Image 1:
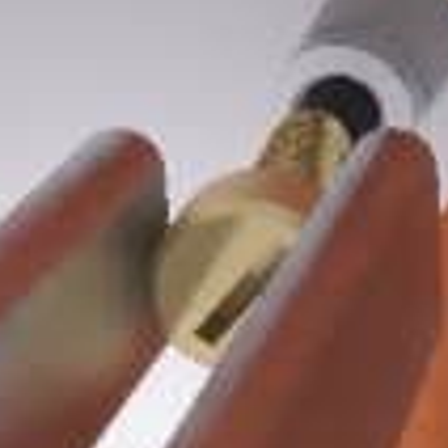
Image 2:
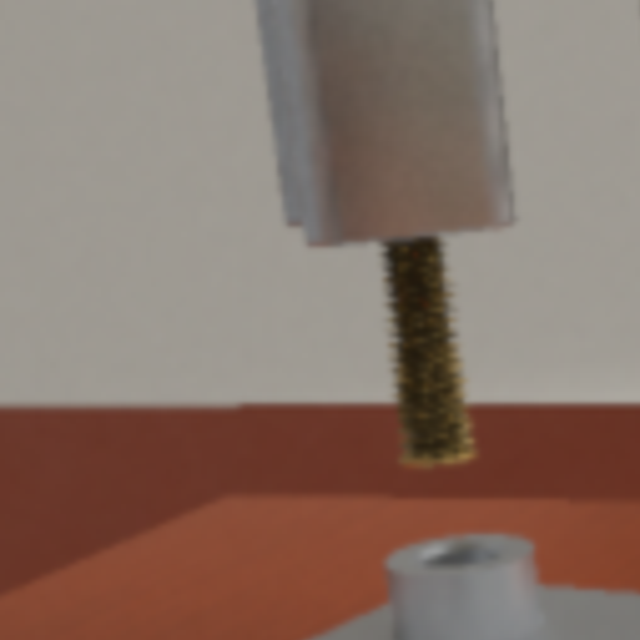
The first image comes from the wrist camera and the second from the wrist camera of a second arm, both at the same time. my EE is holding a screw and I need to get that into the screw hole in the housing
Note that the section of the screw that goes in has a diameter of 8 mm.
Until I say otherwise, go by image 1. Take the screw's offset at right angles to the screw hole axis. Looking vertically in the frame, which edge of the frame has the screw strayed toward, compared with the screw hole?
The top edge

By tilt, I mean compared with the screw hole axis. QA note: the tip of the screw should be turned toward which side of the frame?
Right
